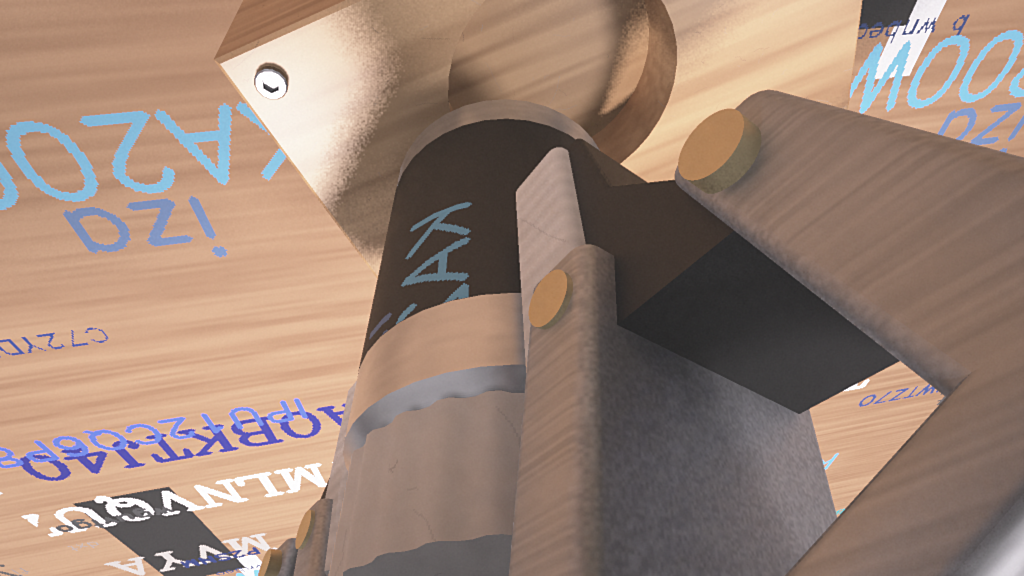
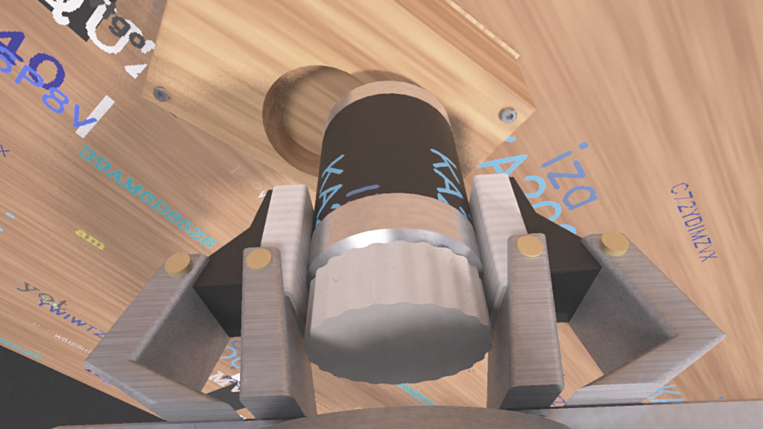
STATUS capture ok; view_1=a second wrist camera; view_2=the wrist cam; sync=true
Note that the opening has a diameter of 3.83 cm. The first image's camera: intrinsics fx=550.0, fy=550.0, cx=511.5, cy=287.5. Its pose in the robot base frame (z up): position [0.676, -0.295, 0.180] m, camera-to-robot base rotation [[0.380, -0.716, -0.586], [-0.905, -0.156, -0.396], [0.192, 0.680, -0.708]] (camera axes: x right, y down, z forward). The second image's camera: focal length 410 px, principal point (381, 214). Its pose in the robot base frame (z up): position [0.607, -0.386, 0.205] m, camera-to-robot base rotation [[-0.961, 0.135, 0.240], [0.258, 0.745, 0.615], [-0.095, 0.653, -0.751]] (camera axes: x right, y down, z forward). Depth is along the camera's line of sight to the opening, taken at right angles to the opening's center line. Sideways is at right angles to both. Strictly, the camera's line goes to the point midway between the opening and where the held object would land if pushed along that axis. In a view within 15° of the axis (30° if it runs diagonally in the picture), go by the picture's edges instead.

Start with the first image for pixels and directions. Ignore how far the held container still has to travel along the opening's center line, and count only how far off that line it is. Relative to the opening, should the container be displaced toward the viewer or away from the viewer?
Toward the viewer
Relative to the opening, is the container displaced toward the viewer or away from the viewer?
Away from the viewer
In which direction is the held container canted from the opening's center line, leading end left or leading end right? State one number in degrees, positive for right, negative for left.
9
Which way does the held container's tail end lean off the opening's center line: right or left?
Left
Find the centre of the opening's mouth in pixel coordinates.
(564, 89)
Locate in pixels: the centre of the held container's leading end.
(503, 191)
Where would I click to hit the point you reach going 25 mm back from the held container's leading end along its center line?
(507, 293)
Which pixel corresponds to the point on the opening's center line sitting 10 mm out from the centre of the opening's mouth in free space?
(582, 118)
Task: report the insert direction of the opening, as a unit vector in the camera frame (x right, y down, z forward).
[-0.19, -0.68, 0.71]
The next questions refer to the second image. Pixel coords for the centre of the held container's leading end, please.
(387, 134)
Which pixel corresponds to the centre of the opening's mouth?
(324, 127)
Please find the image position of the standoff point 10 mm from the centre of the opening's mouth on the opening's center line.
(317, 145)
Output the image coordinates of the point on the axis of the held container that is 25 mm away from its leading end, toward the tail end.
(390, 194)
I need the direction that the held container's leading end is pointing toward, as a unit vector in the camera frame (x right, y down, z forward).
[-0.02, -0.74, 0.67]
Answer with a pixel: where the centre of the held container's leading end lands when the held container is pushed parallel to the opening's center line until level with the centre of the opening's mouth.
(388, 127)
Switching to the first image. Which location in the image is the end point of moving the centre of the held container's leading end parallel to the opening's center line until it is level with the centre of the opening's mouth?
(500, 180)
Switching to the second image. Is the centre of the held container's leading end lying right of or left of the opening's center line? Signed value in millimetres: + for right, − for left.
18
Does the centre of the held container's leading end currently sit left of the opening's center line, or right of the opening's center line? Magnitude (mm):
18 mm right
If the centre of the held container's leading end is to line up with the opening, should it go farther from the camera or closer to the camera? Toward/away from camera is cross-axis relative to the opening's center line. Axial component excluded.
Farther
